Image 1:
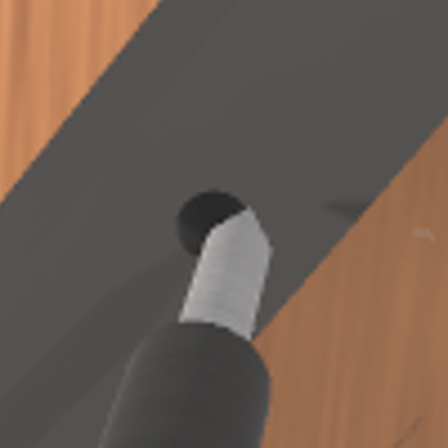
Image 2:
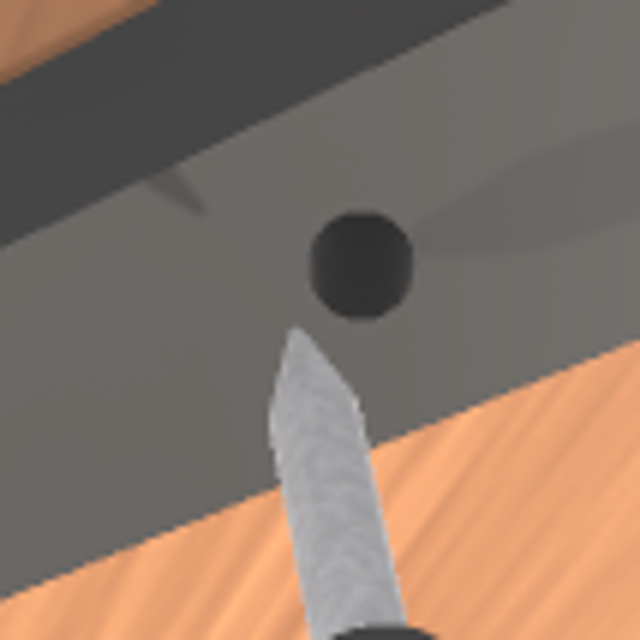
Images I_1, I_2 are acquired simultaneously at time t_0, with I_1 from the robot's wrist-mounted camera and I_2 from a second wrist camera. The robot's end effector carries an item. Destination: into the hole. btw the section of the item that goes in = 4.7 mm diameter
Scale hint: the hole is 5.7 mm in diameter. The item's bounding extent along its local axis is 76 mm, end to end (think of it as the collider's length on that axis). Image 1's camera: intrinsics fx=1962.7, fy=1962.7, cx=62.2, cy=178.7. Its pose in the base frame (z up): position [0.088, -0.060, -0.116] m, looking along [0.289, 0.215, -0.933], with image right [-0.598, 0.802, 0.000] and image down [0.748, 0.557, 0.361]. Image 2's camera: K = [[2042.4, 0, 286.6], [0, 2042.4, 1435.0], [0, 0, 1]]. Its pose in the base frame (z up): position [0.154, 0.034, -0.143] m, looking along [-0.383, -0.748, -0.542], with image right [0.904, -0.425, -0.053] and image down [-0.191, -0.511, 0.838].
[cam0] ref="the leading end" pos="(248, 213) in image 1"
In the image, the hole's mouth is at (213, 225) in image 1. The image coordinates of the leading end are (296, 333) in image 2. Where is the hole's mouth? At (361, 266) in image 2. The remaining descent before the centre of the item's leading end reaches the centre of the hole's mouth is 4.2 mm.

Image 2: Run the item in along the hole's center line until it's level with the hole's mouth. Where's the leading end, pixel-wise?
(300, 291)
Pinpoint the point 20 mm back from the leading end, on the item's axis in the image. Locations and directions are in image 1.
(214, 331)
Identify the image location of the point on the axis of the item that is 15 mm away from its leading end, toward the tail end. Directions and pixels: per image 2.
(335, 522)
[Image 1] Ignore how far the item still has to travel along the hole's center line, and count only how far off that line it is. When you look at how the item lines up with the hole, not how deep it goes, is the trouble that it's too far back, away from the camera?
No
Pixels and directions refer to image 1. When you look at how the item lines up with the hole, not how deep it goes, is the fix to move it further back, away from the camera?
Yes
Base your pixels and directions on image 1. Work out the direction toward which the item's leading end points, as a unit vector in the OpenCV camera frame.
[0.20, -0.37, 0.91]
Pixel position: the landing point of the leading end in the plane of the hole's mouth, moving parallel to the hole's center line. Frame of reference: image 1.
(243, 192)
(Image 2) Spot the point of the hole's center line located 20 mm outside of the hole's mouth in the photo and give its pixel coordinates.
(347, 486)
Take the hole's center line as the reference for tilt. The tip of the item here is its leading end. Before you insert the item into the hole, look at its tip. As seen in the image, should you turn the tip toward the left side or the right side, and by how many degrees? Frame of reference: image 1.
The left side, 11 degrees
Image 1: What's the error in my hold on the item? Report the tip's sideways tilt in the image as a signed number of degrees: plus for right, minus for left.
11°
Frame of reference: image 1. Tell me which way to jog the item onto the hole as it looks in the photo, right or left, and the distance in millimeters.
Left, 3 millimeters
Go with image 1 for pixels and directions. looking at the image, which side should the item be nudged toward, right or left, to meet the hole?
left
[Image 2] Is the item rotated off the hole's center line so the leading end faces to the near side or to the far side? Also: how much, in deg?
4 degrees to the near side
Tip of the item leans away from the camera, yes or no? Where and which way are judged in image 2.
No
